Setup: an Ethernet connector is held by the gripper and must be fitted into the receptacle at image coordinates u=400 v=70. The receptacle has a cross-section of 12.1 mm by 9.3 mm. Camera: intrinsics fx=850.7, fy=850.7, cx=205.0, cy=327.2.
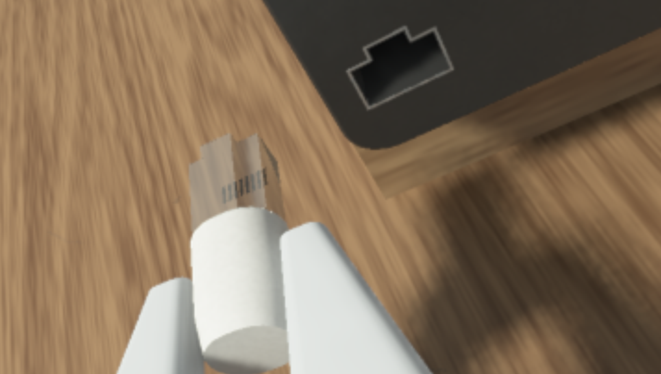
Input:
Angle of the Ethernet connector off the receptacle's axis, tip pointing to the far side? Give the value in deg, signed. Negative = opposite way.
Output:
-3
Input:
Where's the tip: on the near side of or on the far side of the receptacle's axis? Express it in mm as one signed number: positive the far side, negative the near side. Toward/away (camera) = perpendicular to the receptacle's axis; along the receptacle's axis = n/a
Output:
8.6
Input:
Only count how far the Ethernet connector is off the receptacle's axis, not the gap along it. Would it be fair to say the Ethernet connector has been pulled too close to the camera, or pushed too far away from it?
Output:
pushed
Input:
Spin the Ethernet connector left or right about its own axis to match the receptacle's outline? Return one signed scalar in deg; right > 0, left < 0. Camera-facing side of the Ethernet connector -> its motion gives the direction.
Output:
-1
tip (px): (232, 162)
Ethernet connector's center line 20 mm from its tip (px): (242, 265)
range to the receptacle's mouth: 12.6 cm
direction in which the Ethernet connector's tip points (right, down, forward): [-0.05, -0.82, 0.58]
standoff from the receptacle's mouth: 1.6 mm
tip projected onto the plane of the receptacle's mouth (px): (232, 154)
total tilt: 3°
